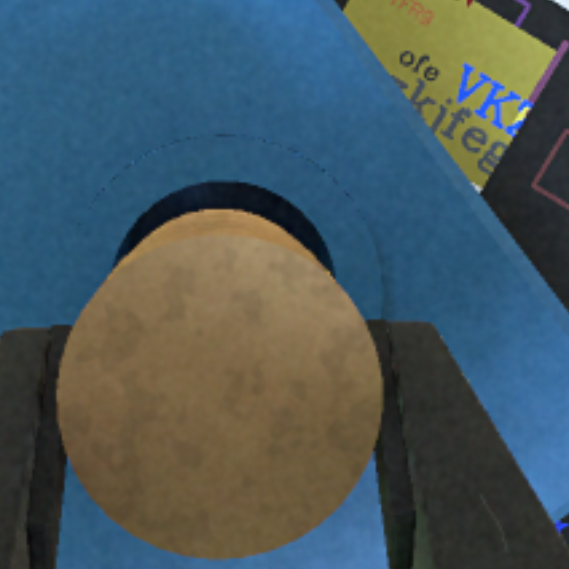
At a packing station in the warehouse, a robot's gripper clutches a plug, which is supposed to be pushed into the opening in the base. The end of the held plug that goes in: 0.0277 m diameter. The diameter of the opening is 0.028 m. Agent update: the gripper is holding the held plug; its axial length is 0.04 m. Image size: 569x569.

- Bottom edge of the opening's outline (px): [223, 408]
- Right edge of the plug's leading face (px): [327, 317]
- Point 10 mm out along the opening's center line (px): [222, 307]
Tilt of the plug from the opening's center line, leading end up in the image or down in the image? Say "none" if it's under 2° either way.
none
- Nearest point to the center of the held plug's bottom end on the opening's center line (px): [222, 309]
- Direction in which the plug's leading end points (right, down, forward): [-0.04, -0.01, 1.00]
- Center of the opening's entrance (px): [223, 294]
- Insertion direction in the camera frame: [-0.03, 0.00, 1.00]
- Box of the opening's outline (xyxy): [108, 180, 337, 408]
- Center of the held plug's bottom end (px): [219, 317]
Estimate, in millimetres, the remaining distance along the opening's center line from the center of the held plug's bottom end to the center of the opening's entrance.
Can't tell exactly when looking along the axis: roughly 7 to 28 mm. A look from the side would help.
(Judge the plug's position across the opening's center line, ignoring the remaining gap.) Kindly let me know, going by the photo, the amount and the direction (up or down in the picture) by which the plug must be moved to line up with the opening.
Up, 1 mm
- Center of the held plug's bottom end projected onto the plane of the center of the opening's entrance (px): [219, 302]
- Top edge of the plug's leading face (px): [219, 209]
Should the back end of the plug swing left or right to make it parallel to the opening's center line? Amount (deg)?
0°
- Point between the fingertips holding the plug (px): [219, 345]
